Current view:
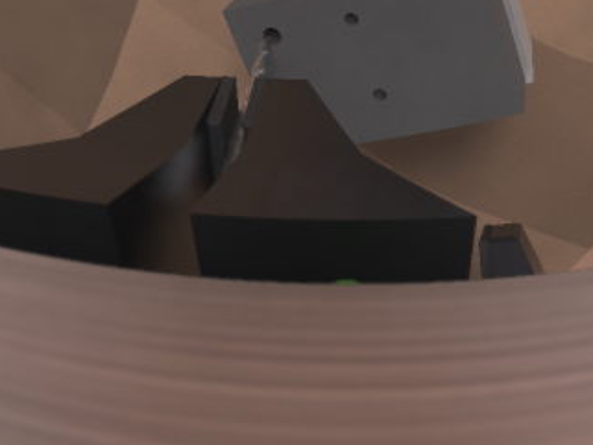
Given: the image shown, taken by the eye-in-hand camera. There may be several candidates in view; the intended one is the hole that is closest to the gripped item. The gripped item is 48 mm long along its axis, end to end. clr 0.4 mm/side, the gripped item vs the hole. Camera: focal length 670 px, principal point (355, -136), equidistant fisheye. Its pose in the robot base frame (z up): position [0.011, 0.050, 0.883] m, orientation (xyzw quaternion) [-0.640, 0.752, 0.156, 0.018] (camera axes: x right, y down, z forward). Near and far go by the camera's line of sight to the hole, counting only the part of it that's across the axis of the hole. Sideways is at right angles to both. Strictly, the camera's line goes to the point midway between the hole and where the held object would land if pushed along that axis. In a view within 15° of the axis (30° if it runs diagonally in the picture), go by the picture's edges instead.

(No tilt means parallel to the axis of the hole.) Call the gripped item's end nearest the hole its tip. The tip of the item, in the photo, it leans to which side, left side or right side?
left
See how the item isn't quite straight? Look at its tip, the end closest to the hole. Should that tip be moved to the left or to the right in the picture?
Right
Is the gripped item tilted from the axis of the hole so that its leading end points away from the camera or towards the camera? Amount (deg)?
Away, 9°
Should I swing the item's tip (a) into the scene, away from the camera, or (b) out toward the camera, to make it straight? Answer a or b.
b
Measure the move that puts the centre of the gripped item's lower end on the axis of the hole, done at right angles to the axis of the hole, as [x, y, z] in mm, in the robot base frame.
[1.2, -1.1, 0.0]
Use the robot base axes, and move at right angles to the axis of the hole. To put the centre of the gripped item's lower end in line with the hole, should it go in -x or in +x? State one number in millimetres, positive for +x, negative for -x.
1
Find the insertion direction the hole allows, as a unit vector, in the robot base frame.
[0.00, 0.00, -1.00]
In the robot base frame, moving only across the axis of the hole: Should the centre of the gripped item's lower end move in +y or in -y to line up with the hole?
-y
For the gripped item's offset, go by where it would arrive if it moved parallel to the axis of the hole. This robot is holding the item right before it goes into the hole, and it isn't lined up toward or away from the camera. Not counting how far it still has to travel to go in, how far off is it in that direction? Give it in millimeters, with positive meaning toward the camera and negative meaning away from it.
-2 mm
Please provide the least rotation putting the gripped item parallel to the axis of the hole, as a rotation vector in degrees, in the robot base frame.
[-13, 1, 0]
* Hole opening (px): (272, 36)
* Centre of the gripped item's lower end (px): (267, 42)
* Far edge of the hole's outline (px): (267, 42)
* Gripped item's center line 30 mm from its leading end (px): (245, 123)
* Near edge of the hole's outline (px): (277, 30)
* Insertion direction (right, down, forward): [0.23, -0.21, 0.95]
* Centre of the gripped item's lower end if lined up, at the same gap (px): (271, 37)
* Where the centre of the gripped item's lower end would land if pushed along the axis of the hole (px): (268, 42)
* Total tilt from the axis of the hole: 13°
